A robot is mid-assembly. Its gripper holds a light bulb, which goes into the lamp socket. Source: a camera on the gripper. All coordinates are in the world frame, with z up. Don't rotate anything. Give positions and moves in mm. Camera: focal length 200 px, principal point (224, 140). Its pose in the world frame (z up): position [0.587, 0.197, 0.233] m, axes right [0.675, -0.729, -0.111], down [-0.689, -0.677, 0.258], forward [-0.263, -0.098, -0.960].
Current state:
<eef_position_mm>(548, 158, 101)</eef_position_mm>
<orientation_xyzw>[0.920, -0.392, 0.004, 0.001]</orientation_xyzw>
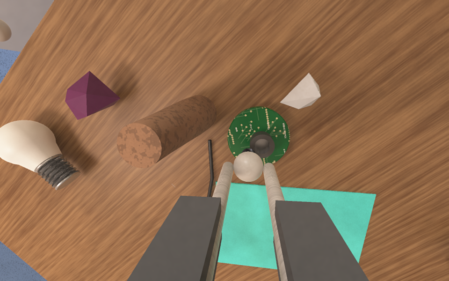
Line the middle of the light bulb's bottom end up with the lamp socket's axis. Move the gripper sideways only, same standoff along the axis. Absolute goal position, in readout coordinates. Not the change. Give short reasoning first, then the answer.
Now at (548, 158, 101)
Move by (12, -5, 0)
x: 548 + 12 = 560
y: 158 - 5 = 153
z: 101 + 0 = 101
=> (560, 153, 101)
